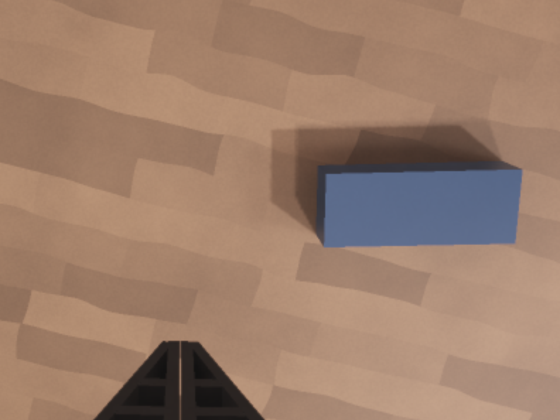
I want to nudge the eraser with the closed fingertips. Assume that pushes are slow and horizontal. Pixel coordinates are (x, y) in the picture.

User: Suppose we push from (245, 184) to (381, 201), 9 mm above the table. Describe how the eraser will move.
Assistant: It slides along with almost no turn.
